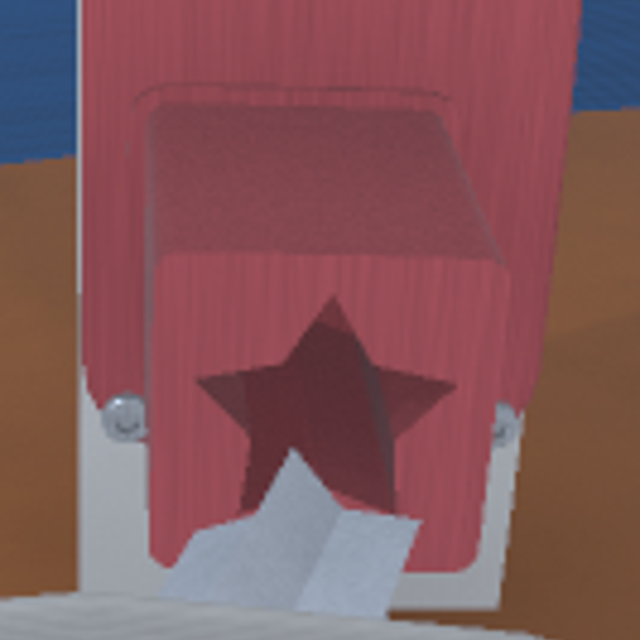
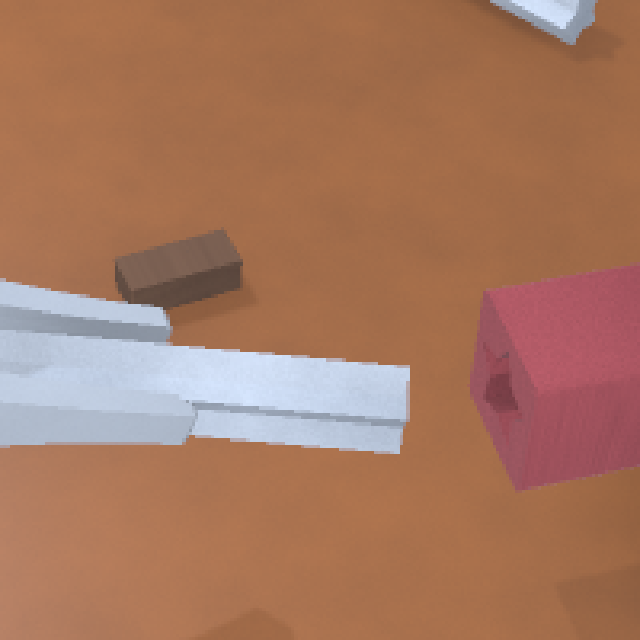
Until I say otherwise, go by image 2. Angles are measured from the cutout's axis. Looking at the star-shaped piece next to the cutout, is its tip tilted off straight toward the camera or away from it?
Its tip is tilted off toward the camera.

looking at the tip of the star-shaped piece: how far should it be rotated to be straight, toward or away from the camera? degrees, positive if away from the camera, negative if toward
+8°

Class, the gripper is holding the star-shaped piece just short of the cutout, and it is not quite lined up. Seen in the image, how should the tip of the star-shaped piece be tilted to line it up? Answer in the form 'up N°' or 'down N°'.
up 16°

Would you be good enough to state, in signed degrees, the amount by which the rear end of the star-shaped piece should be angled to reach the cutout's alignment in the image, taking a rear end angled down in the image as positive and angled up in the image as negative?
+16°

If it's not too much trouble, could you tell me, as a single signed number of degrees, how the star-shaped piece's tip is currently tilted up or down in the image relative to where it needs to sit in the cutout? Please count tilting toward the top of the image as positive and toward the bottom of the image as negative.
-16°

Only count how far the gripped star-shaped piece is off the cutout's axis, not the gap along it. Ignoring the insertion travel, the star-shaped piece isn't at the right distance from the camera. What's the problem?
It's too far from the camera.

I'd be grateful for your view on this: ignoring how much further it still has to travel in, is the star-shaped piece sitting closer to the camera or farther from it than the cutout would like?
farther

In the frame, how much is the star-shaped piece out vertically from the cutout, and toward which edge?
1 mm, toward the top edge

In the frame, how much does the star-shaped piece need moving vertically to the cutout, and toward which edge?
1 mm, toward the bottom edge
